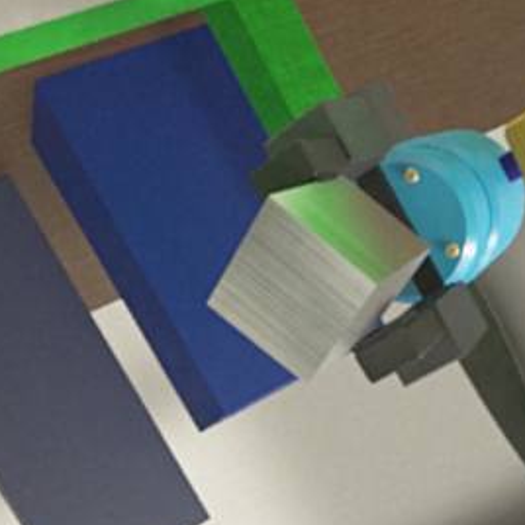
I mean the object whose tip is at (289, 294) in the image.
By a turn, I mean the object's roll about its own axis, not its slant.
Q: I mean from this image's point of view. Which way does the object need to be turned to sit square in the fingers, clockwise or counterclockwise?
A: clockwise
